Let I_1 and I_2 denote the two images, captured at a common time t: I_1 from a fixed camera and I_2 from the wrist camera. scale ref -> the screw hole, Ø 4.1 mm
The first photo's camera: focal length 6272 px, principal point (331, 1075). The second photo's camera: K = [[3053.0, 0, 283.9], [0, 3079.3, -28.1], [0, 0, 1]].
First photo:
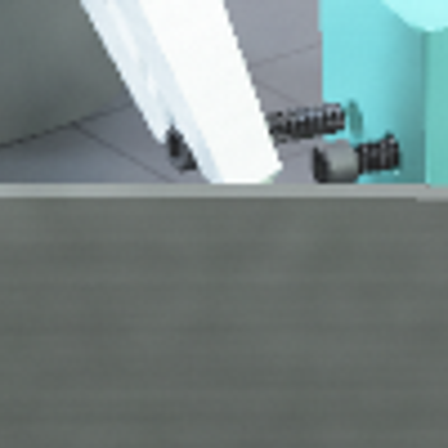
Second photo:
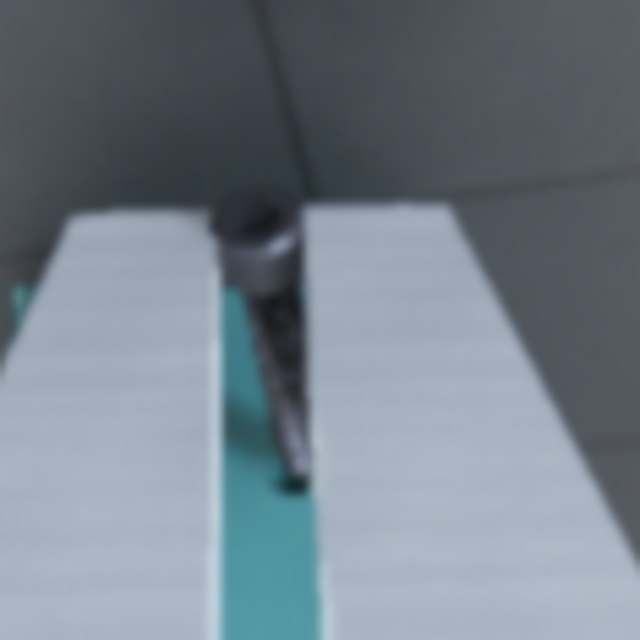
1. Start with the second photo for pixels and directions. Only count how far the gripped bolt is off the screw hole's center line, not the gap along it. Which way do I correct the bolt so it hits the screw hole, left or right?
left

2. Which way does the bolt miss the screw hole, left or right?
right

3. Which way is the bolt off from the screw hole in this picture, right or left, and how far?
Right, 1 mm

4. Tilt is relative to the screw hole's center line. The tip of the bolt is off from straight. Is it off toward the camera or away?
away

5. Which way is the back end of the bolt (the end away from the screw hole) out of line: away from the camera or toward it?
Toward it

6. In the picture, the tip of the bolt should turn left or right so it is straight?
left

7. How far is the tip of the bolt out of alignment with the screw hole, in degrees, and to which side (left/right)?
7 degrees, right

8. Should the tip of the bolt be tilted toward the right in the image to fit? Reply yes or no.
no
